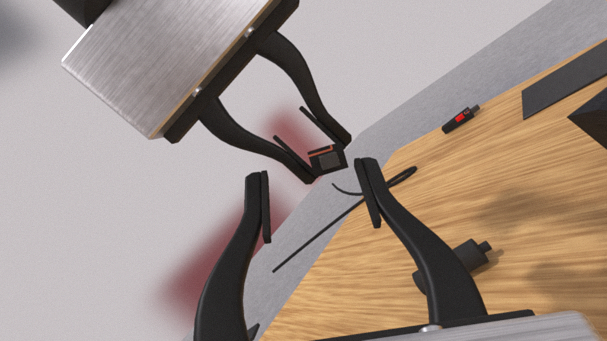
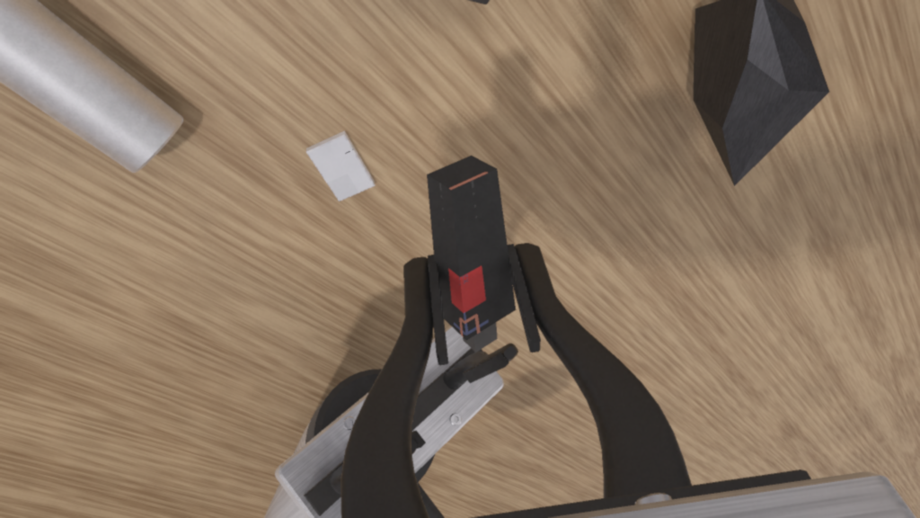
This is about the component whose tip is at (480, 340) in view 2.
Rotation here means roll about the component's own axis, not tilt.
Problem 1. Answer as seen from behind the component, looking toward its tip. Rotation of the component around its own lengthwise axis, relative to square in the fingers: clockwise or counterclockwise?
counterclockwise

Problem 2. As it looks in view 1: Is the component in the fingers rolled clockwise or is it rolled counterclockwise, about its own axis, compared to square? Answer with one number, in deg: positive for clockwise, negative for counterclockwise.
30.3
